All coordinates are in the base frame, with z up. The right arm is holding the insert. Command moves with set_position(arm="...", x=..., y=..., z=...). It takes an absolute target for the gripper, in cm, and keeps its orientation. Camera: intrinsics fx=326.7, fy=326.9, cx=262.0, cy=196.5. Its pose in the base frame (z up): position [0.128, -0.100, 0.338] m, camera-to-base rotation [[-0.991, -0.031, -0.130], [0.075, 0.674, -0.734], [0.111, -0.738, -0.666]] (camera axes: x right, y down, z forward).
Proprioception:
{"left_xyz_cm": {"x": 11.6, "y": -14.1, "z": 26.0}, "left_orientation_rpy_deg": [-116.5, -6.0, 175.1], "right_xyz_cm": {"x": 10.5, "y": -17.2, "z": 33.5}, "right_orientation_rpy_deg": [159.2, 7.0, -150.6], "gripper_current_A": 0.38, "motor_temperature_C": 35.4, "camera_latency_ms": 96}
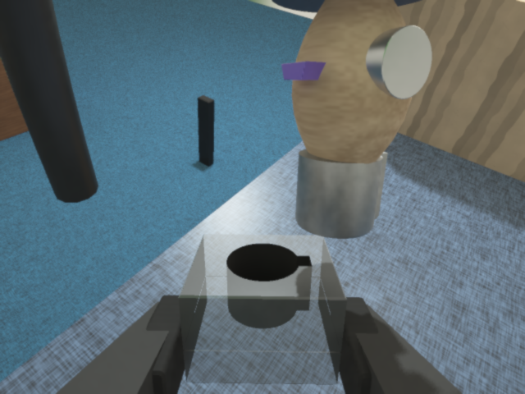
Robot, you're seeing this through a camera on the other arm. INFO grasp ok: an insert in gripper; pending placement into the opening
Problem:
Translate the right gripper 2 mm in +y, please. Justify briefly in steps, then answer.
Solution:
Now at {"x": 10.5, "y": -17.2, "z": 33.5}
Move by {"x": 0.0, "y": 0.2, "z": 0.0}
x: 10.5 + 0.0 = 10.5
y: -17.2 + 0.2 = -17.0
z: 33.5 + 0.0 = 33.5
Answer: set_position(arm="right", x=10.5, y=-17.0, z=33.5)
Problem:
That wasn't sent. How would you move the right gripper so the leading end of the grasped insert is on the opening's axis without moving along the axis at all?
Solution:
set_position(arm="right", x=12.1, y=-17.5, z=33.3)
